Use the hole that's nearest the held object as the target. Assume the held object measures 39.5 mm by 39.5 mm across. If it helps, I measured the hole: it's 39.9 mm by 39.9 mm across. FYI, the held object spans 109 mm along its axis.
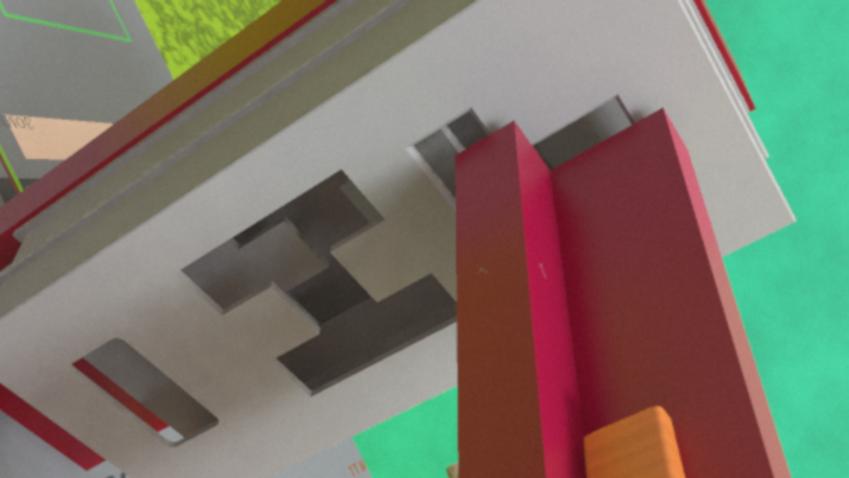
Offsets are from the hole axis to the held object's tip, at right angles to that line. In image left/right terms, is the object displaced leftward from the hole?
No
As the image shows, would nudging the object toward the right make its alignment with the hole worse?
Yes
